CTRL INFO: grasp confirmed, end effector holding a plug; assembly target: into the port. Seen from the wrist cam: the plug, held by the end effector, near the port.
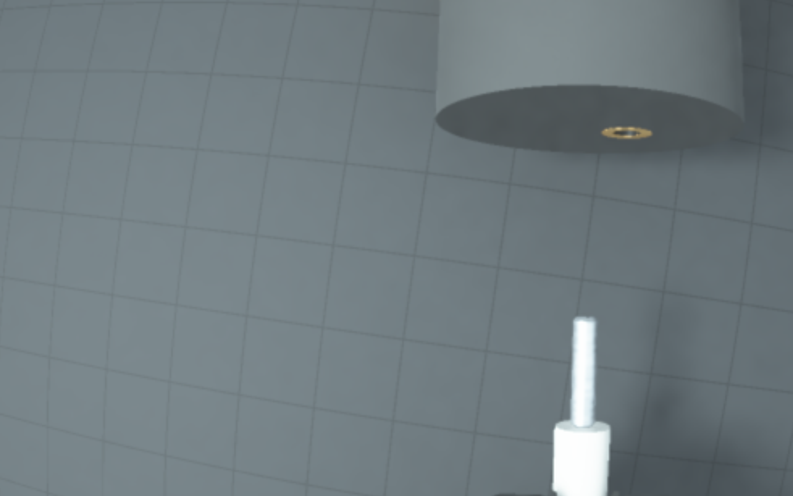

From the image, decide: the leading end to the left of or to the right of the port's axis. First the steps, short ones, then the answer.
Leading end at (585, 317), port at (626, 133)
Gap along the axis ≈ 30.0 mm
Pushed straight in, it lands at (589, 131)
Its miss has a component of 37.3 px left
Scale that way ≈ 6.16 px/mm
Offset = 37.3 / 6.16 = 6.1 mm
So: left

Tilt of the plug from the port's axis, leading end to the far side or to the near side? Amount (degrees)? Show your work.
Leading end at (585, 317)
20 mm back along its center line: (582, 438)
If it were straight, that would be at (581, 439)
The difference has a component of 1.0 px to the far side
At about 1.36 px/mm, that's 1.0 / 1.36 = 0.7 mm
Its tail end leans asin(0.7 / 20) = 2° that way, so its leading end points to the near side
So: near side, 2°
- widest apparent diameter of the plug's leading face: 17 px
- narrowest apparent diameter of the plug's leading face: 2 px
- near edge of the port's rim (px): (627, 130)
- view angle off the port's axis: 78°
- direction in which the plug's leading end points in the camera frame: [0.01, -1.00, -0.10]
